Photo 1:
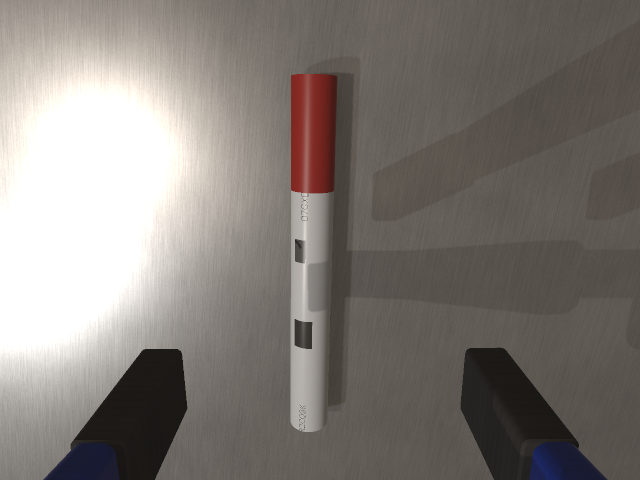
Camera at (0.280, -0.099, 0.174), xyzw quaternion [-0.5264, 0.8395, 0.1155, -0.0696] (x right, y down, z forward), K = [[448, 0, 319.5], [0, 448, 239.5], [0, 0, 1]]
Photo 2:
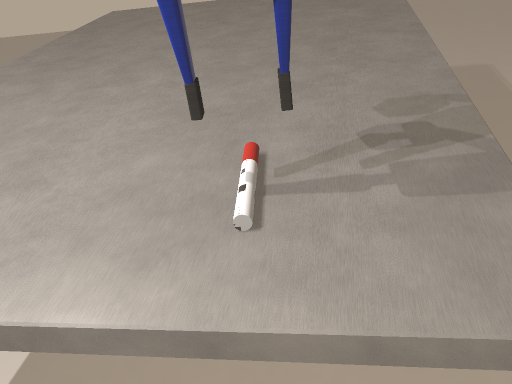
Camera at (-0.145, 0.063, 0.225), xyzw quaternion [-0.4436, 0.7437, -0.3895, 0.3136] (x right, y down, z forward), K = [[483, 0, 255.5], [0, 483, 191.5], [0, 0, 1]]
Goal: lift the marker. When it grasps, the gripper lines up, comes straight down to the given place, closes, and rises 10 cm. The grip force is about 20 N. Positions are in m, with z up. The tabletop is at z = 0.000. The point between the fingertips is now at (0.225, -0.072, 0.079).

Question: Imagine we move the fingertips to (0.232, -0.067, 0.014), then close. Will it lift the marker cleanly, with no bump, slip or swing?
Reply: No.
